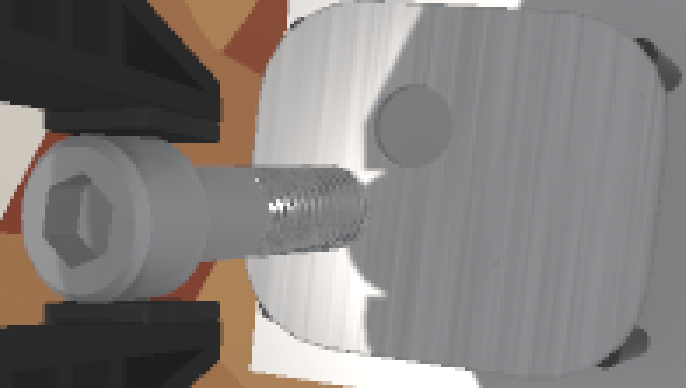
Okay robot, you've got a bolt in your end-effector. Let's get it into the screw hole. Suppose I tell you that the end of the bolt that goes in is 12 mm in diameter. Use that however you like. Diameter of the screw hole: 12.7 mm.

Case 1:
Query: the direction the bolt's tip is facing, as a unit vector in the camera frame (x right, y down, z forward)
[0.52, -0.07, 0.85]

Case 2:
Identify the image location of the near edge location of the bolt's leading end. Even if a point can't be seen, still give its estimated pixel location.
(370,215)

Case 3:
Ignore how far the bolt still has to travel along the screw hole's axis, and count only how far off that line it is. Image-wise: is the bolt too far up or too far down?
Too far down

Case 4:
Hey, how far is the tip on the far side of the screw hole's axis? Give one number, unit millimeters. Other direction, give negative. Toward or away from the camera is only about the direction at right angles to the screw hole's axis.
2.1

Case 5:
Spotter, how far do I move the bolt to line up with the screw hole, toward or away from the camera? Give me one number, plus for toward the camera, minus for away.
+2.1 mm

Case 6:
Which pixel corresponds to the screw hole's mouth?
(413,126)

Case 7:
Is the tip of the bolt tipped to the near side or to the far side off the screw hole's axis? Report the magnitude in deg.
9.8° to the near side

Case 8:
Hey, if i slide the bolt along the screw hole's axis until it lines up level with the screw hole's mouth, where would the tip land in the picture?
(384,212)

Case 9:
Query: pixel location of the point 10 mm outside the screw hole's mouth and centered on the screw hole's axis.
(392,120)

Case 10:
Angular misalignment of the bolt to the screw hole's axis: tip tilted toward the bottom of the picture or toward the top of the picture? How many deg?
5.2° up

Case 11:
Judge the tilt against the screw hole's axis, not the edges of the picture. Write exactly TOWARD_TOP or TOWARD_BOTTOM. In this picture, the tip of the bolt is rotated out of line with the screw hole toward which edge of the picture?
TOWARD_TOP

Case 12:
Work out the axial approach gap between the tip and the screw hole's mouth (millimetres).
21.3

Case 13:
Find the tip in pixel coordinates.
(335,207)

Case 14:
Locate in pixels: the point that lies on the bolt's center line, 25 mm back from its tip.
(232,212)
